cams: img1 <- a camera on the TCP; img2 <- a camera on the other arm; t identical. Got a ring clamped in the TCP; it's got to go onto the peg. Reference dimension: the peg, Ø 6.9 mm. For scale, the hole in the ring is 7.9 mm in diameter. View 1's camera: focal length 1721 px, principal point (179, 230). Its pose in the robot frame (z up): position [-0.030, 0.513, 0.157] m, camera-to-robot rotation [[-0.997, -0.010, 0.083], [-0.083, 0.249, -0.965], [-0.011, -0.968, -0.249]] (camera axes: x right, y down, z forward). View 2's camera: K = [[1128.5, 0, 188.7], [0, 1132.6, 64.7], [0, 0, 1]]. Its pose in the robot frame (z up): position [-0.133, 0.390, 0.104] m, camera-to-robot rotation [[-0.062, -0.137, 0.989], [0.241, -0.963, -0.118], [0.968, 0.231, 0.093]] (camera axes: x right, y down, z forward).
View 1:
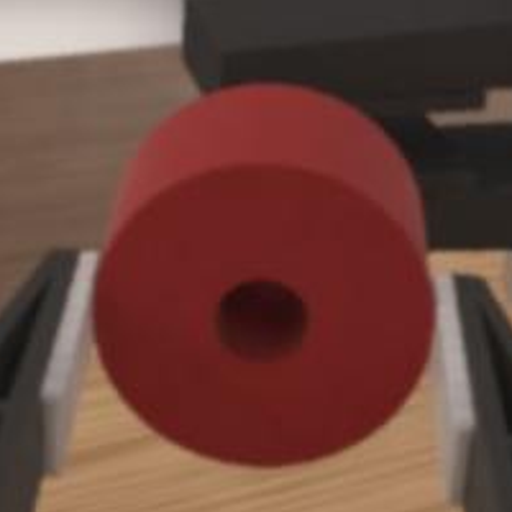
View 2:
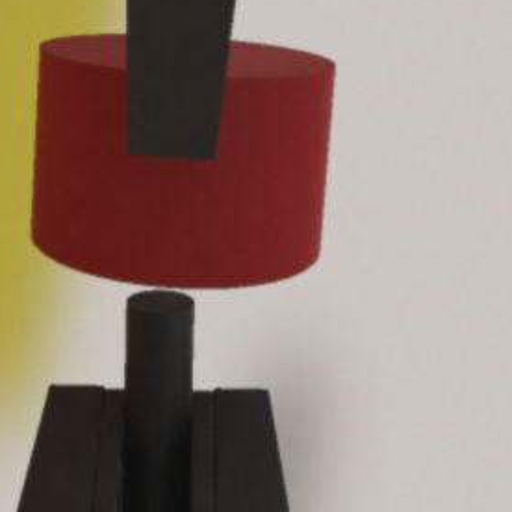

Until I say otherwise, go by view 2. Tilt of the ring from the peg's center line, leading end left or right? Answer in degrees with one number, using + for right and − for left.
-2

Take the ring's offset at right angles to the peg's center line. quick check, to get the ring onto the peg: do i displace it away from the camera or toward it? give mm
away from the camera, 1.9 mm

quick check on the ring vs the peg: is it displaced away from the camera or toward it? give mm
toward the camera, 1.9 mm

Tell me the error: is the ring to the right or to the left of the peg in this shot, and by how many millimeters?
To the right, 1.4 millimeters
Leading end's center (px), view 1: (267, 228)
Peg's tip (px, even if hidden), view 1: (250, 207)
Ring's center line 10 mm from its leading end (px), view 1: (264, 275)
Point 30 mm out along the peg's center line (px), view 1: (234, 372)
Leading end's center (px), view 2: (175, 241)
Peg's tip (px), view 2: (160, 301)
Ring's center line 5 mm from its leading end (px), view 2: (178, 191)
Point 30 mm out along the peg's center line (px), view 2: (166, 2)
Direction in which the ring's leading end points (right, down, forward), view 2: [-0.07, 0.99, 0.14]
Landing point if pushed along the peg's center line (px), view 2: (173, 307)
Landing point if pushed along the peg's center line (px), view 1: (270, 195)

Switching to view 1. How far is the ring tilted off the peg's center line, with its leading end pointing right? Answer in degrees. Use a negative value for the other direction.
0
